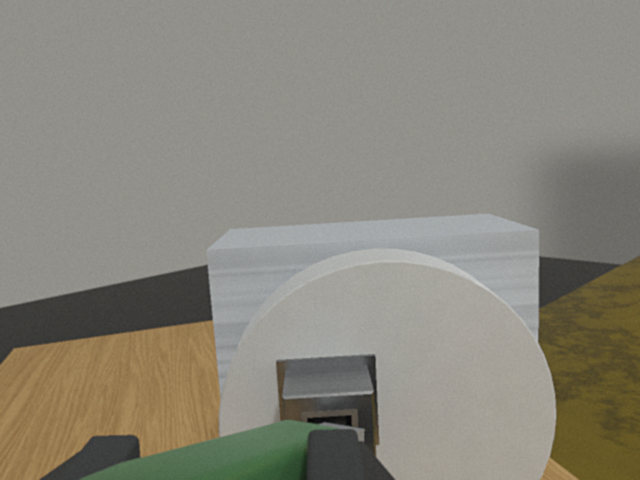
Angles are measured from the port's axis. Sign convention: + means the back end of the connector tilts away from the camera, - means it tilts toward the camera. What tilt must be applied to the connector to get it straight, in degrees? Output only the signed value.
+22
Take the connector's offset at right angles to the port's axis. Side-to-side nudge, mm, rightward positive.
-2.3 mm
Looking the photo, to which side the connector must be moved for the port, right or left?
Left
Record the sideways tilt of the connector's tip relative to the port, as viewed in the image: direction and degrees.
Right, 27°
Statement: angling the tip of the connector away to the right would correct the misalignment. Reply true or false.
false
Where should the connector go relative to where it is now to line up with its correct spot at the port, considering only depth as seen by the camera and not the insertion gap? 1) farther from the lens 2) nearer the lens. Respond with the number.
1
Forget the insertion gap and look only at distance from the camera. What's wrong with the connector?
Too close to the camera.
